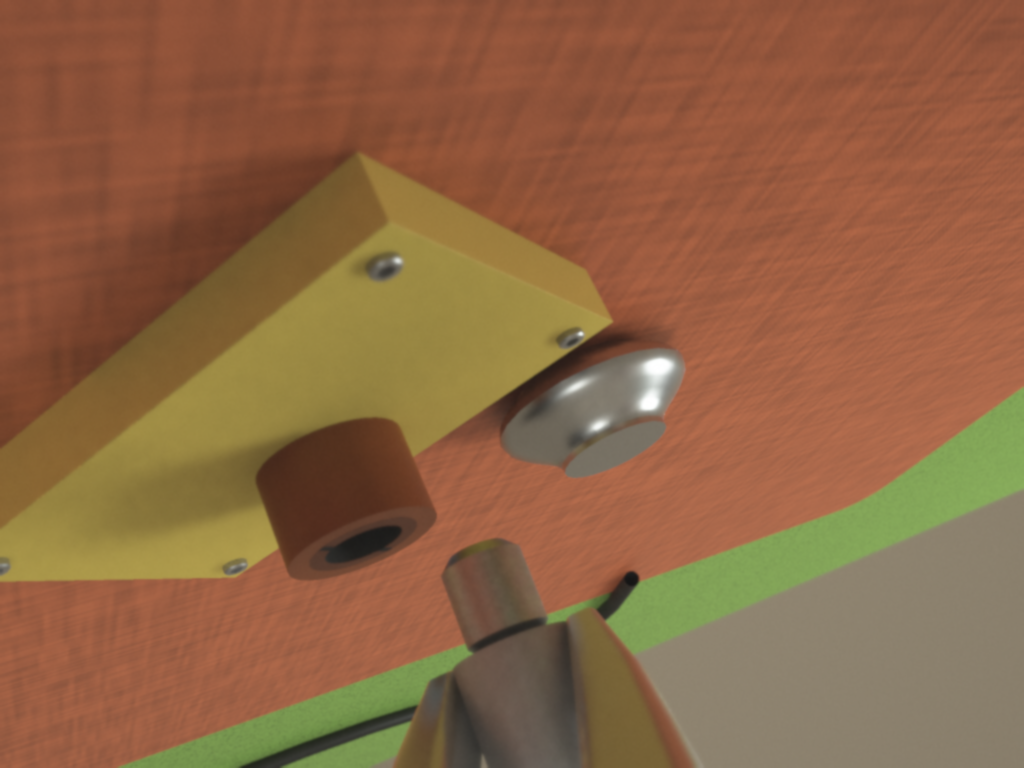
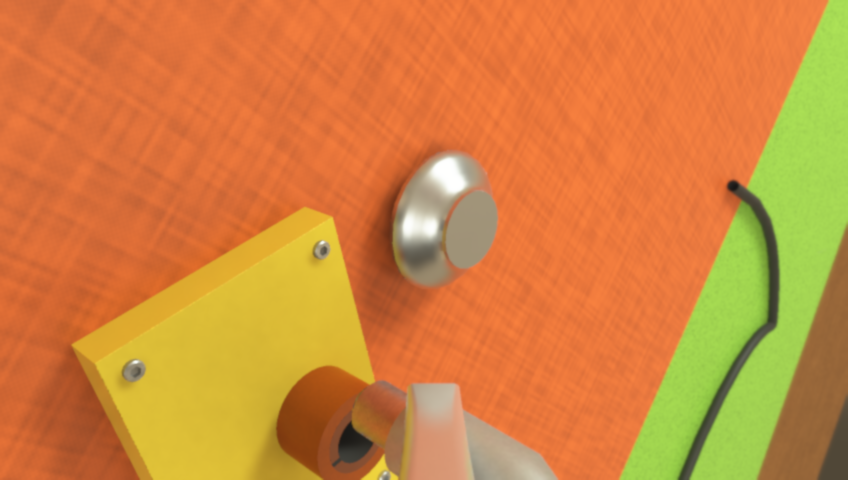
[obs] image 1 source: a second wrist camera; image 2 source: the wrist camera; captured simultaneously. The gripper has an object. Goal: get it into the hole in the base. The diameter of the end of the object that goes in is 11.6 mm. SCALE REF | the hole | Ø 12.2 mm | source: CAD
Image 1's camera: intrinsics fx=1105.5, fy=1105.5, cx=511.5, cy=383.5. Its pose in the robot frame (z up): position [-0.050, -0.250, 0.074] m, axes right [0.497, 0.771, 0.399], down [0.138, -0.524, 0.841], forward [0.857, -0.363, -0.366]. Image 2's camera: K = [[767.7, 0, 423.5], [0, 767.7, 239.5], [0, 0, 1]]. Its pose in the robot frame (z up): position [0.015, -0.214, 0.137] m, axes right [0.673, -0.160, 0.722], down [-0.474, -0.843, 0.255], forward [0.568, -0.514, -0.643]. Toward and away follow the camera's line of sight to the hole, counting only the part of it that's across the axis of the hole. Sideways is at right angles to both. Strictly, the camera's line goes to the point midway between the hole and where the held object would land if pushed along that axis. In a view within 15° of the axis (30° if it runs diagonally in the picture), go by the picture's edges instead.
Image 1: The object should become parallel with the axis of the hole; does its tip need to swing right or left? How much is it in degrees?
2 deg left
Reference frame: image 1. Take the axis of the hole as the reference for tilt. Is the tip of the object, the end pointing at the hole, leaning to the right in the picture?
Yes
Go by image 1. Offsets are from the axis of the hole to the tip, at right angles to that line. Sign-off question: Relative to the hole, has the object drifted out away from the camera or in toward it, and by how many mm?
In toward the camera, 11 mm
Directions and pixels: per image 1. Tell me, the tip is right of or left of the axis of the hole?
Right
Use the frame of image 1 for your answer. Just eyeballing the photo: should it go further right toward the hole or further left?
It should go further left.
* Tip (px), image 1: [476, 550]
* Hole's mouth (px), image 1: [363, 544]
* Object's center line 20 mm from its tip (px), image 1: [529, 690]
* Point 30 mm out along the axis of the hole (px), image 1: [439, 737]
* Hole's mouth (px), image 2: [358, 438]
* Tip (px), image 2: [367, 403]
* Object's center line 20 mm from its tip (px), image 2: [439, 448]
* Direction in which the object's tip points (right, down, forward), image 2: [-0.72, -0.30, 0.63]
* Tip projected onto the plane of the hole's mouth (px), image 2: [334, 383]
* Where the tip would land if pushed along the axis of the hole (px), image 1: [447, 484]
